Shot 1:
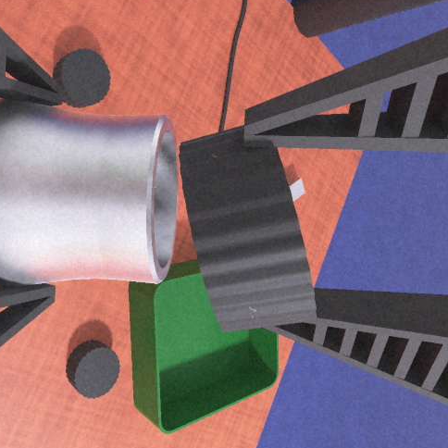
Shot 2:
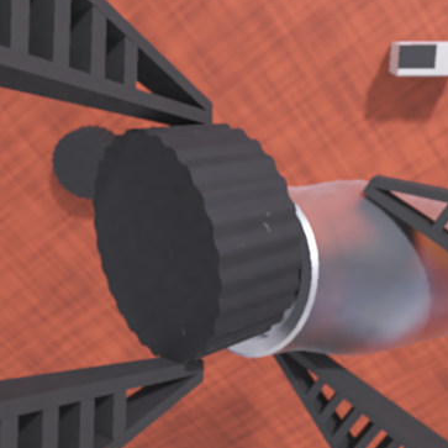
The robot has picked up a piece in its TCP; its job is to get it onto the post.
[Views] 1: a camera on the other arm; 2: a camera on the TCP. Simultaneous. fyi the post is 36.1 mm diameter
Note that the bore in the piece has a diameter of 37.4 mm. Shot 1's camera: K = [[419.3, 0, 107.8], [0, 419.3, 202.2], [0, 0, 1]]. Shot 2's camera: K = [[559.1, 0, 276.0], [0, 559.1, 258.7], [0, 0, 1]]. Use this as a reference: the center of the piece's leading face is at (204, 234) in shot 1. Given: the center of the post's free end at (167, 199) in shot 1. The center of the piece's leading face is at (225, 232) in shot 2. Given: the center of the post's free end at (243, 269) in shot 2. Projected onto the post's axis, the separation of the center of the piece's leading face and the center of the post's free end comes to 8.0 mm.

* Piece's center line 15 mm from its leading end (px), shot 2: (157, 248)
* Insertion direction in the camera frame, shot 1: [-0.95, -0.04, 0.30]
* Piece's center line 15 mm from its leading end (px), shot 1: (277, 219)
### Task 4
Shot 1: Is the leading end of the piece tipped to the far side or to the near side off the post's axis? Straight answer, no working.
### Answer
Far side
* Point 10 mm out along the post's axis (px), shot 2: (208, 269)
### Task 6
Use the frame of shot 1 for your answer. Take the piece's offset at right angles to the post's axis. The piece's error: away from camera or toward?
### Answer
Away from the camera.
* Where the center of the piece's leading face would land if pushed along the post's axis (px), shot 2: (253, 234)
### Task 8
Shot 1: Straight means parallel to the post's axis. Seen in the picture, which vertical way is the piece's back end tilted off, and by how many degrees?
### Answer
Up, 15.4°
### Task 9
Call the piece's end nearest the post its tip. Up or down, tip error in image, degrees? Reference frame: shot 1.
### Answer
Down 15.4°
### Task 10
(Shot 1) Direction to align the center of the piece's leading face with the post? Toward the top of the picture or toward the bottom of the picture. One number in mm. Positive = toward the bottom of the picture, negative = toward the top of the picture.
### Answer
-7
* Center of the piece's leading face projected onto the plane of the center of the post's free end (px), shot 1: (167, 232)
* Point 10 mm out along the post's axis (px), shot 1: (214, 201)
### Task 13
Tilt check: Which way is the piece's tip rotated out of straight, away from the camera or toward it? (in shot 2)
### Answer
The tip is rotated 8.8° toward the camera.
